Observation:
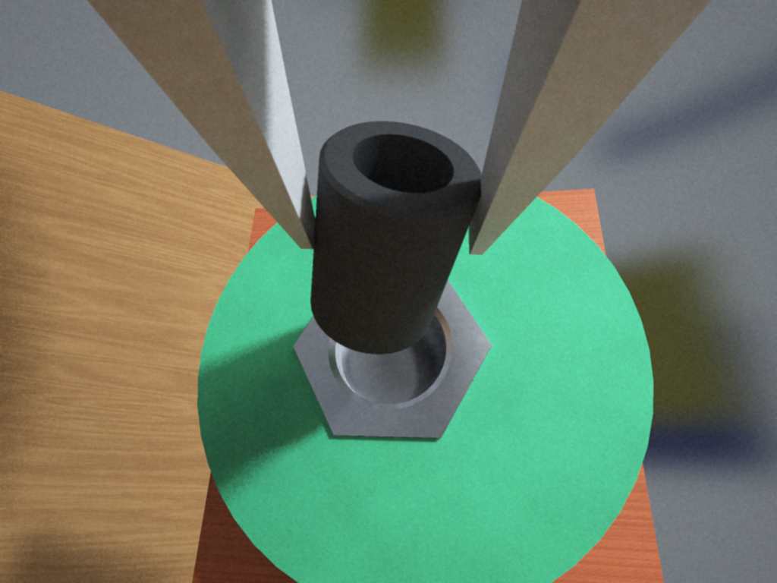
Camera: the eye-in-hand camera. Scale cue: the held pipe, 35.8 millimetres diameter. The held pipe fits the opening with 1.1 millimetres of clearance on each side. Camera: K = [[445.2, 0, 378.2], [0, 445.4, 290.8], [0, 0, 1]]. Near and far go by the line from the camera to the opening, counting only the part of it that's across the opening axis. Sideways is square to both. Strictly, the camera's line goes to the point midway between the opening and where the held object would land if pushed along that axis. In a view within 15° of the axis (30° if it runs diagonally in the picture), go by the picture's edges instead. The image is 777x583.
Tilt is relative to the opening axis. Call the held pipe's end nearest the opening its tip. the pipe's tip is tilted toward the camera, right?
yes
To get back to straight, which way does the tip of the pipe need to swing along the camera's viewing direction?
Away from the camera
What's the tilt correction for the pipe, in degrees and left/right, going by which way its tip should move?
23.7° right
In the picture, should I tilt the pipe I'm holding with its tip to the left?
No
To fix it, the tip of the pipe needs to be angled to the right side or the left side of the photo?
It needs to be angled to the right side.
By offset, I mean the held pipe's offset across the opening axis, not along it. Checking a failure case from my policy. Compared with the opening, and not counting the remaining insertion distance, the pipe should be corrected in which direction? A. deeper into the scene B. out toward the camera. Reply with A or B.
B
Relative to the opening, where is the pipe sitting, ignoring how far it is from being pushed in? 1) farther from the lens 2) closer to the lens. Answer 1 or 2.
1
